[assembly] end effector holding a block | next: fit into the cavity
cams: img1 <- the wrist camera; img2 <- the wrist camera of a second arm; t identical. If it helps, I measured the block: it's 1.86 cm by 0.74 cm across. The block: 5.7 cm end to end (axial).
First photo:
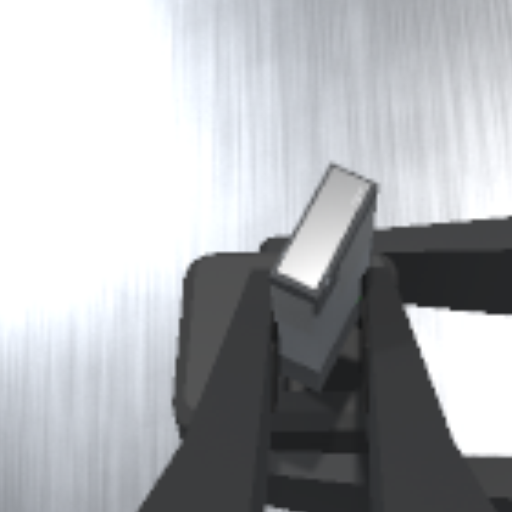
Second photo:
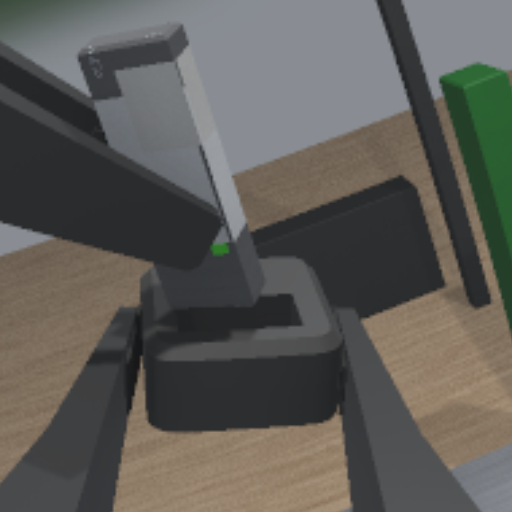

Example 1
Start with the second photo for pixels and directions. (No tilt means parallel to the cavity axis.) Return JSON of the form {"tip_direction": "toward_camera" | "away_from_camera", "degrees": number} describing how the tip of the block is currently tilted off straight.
{"tip_direction": "away_from_camera", "degrees": 4}

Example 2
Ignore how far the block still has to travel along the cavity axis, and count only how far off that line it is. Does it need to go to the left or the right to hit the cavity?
right

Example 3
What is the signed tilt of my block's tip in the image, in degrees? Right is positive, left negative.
17°

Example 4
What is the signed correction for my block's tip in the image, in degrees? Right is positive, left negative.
-17°

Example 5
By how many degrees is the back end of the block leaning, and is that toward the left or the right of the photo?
17°, toward the left.

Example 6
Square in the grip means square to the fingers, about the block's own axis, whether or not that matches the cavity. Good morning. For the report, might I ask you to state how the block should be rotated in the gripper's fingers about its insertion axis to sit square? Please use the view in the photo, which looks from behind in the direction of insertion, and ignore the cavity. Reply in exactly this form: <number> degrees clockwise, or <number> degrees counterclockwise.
27 degrees counterclockwise

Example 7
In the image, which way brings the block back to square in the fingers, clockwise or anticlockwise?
anticlockwise

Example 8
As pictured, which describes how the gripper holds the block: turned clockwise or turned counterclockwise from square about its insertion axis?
It's held turned clockwise from square.

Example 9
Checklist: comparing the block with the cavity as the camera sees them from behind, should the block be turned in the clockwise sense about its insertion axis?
No

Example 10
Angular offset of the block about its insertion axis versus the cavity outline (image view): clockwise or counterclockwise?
clockwise

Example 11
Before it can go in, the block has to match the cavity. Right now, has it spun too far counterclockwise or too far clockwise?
clockwise
